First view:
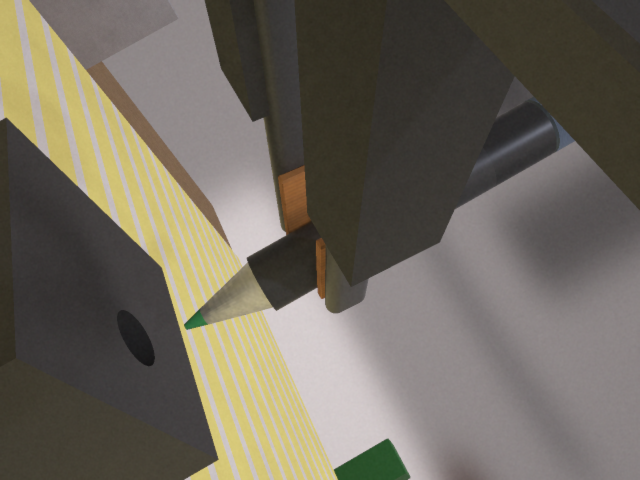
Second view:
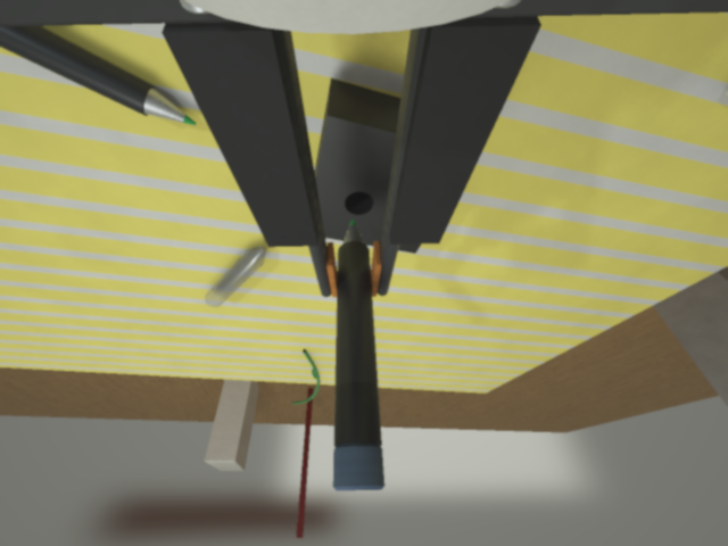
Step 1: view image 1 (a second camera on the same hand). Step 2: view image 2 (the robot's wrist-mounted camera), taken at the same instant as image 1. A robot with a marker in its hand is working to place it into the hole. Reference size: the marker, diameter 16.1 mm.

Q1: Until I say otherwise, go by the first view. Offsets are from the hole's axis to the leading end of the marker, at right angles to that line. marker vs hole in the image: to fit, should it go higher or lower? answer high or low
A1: high

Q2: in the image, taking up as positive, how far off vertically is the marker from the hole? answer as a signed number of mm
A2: -3.9 mm

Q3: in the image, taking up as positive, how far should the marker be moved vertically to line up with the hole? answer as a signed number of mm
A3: +3.9 mm
